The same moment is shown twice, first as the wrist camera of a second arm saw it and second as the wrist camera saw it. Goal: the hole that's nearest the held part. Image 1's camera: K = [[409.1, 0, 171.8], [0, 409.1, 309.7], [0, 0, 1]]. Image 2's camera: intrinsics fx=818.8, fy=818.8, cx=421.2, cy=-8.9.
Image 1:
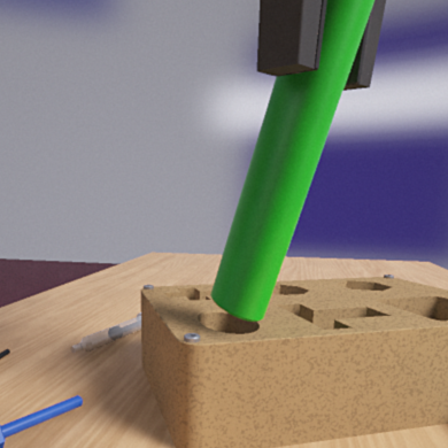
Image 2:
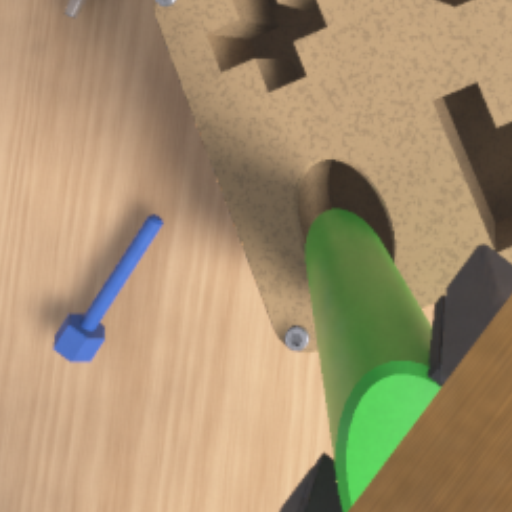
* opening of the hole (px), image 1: [227, 320]
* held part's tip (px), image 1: [235, 307]
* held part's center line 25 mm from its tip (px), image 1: [254, 249]
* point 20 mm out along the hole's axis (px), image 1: [229, 276]
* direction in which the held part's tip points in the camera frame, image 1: [-0.25, 0.92, 0.29]
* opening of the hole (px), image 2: [343, 226]
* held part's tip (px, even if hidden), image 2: [350, 271]
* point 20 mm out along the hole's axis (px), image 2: [329, 241]
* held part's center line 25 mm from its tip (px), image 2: [360, 298]
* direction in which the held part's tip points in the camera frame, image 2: [-0.17, 0.09, 0.98]
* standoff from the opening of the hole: 8.8 mm
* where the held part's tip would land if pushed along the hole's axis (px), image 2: [356, 263]
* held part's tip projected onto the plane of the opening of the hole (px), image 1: [234, 327]
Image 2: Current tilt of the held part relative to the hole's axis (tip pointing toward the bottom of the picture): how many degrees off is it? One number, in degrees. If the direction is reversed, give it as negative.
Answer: 0
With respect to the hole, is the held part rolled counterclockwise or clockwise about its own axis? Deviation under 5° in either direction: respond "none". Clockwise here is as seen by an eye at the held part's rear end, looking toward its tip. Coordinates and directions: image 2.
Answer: none
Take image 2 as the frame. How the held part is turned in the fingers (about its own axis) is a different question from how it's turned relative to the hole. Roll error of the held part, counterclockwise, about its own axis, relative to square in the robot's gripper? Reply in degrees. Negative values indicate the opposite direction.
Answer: -31
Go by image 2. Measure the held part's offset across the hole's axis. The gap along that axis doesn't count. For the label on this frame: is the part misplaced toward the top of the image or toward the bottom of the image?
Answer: Bottom
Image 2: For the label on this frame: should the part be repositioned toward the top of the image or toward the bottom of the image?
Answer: Top
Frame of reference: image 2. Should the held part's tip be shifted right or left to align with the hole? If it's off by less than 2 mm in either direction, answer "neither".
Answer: left
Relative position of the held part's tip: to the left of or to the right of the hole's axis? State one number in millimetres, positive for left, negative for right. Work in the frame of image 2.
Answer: -3.4
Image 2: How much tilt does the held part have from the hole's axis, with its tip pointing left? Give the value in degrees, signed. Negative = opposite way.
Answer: +15
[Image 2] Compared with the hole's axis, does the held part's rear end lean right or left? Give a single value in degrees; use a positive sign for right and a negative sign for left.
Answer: +15
